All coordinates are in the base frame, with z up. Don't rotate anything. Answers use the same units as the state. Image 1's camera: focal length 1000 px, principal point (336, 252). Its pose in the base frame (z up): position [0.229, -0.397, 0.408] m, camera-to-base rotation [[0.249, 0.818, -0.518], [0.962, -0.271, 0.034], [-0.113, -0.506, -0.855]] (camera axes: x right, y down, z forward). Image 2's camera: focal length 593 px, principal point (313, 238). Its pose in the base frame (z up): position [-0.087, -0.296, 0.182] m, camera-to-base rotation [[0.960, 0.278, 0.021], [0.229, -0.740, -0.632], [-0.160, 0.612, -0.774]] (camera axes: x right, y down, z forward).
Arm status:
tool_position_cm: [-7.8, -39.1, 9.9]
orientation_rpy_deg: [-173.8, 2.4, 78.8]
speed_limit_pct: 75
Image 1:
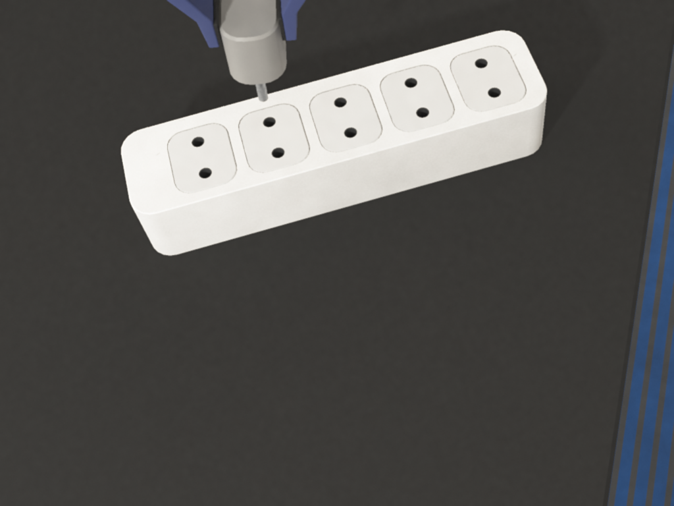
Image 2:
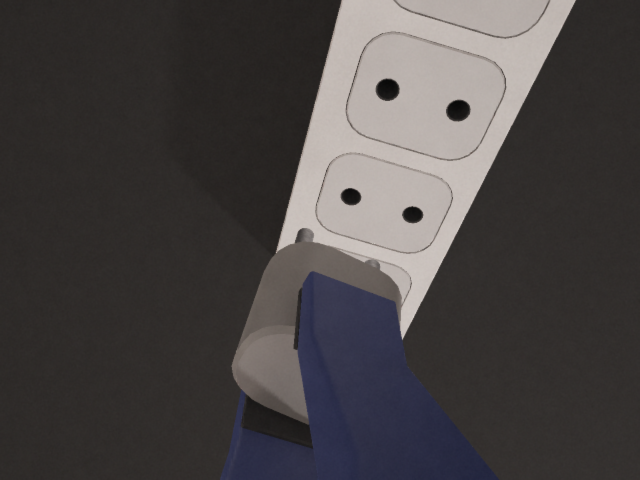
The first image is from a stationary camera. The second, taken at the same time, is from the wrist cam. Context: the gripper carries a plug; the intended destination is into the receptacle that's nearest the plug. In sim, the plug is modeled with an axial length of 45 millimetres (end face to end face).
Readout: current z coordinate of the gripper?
9.9 cm
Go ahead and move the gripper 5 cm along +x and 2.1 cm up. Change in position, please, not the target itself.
[5.0, 0.0, 2.1]
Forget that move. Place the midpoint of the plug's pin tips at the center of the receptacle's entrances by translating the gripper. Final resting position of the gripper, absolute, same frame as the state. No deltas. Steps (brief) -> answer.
Now at [-7.8, -39.1, 9.9]
Move by [1.0, -0.2, -2.7]
x: -7.8 + 1.0 = -6.8
y: -39.1 - 0.2 = -39.3
z: 9.9 - 2.7 = 7.2
So: [-6.8, -39.3, 7.2]
